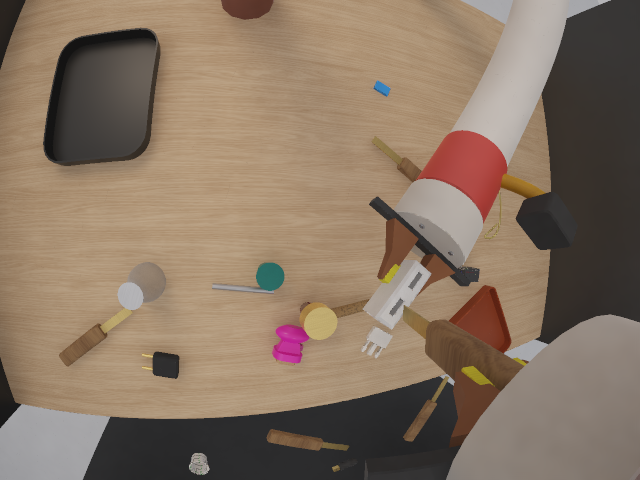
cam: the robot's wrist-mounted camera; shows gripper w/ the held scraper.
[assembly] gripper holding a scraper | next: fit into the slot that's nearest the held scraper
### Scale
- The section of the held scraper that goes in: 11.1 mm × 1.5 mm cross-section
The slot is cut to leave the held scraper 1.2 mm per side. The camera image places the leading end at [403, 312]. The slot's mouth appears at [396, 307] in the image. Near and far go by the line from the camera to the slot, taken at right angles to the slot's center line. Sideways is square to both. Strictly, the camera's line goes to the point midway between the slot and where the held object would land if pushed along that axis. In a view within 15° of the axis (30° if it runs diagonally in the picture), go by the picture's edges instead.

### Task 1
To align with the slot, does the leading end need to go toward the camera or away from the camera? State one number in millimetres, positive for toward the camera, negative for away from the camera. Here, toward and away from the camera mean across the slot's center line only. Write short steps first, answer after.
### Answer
Leading end at [403, 312], slot at [396, 307]
Gap along the axis ≈ 3.4 mm
Pushed straight in, it lands at [401, 311]
Its miss has a component of 6.3 px away from the camera
Scale that way ≈ 1.24 px/mm
Offset = 6.3 / 1.24 = 5.1 mm
So: 5.1
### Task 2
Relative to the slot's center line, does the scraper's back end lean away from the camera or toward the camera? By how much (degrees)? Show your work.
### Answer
Leading end at [403, 312]
50 mm back along its center line: [433, 335]
If it were straight, that would be at [438, 327]
The difference has a component of 1.9 px toward the camera
At about 1.45 px/mm, that's 1.9 / 1.45 = 1.3 mm
Its back end leans asin(1.3 / 50) = 1° that way, so its leading end points away from the camera
So: toward, 1 degree
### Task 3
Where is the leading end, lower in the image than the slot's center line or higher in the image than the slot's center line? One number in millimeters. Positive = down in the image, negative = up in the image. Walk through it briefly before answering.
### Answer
Leading end at [403, 312], slot at [396, 307]
Gap along the axis ≈ 3.4 mm
Pushed straight in, it lands at [401, 311]
Its miss has a component of 2.1 px down in the image
Scale that way ≈ 1.4 px/mm
Offset = 2.1 / 1.4 = 1.5 mm
So: 1.5
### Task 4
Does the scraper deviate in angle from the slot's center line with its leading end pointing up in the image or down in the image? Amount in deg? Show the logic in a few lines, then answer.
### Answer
Leading end at [403, 312]
50 mm back along its center line: [433, 335]
If it were straight, that would be at [438, 327]
The difference has a component of 9.0 px down in the image
At about 1.79 px/mm, that's 9.0 / 1.79 = 5.0 mm
Its back end leans asin(5.0 / 50) = 6° that way, so its leading end points up in the image
So: up, 6 degrees
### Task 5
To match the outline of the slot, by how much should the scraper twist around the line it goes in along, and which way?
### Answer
Clockwise, 40°.
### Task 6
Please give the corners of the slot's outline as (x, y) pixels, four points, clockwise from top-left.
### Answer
[400, 298], [404, 301], [393, 316], [389, 313]
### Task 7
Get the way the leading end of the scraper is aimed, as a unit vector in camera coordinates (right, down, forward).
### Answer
[-0.10, -0.02, 1.00]
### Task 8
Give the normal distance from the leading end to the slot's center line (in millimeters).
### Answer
5.3 mm
